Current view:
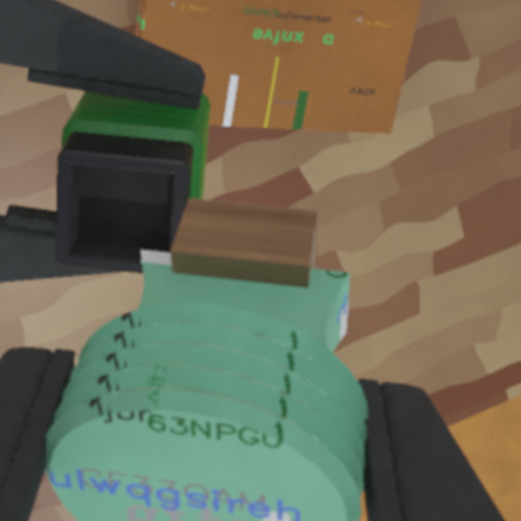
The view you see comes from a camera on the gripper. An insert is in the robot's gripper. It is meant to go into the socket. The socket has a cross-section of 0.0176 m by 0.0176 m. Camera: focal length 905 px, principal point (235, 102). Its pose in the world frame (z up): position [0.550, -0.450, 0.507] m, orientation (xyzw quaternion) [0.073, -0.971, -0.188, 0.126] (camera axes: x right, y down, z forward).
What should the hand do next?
Swing the insert's tail end 5° right and 14° towards the camera, pivoting on its tip. Twist it 5° clockwise, as seen from its tail end. Move the insert 21.0 mm left and 16.7 mm away from the camera. Then guide it straight in.

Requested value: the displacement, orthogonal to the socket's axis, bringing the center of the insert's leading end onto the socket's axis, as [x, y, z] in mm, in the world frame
[20.4, 16.4, -5.6]

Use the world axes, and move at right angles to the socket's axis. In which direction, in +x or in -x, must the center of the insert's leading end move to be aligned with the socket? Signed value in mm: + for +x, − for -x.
20.4

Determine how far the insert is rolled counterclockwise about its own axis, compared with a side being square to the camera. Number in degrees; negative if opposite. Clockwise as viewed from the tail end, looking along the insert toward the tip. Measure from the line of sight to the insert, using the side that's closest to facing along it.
10

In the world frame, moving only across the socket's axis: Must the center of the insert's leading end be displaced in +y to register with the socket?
yes

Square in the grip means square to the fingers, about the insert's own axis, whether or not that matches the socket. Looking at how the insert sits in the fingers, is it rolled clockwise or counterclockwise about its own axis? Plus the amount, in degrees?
counterclockwise, 6°

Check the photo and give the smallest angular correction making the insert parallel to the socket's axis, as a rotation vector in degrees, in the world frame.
[14, -5, -4]

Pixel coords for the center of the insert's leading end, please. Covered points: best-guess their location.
(253, 250)

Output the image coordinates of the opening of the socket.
(120, 216)

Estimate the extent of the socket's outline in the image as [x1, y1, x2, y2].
[69, 165, 173, 264]

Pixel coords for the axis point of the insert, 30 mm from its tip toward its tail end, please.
(209, 437)

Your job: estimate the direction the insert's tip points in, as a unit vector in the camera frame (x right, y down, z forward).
[0.18, -0.54, 0.82]

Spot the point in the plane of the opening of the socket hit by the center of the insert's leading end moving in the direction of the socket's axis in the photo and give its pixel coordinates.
(257, 154)

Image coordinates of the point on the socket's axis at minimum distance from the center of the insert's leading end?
(84, 322)
